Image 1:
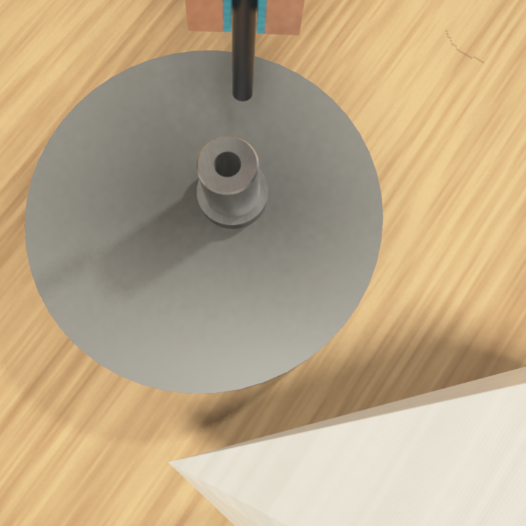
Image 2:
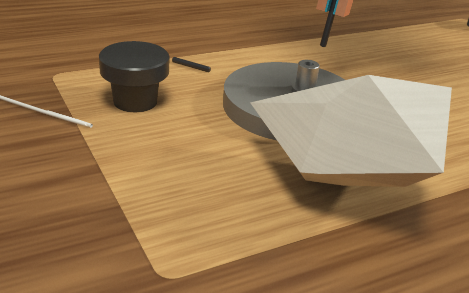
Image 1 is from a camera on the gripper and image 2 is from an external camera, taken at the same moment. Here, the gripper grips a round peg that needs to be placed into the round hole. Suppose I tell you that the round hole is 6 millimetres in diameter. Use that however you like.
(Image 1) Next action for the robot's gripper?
Tilt the round peg's tail end 4.6° left and 8.0° to the near side, pivoting on its tip. Shift the round peg 5 mm left and 11 mm to the near side. Then slide it straight in.
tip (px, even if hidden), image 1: (242, 94)
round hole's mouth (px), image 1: (227, 164)
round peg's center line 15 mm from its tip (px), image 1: (243, 41)
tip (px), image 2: (322, 46)
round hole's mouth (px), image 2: (309, 63)
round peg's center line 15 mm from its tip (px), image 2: (329, 23)
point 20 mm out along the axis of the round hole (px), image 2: (313, 34)
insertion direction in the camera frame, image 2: [-0.07, 0.84, 0.54]
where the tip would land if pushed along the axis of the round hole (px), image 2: (320, 59)
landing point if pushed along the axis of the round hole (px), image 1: (244, 115)

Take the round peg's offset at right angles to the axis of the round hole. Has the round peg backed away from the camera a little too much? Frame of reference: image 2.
Yes
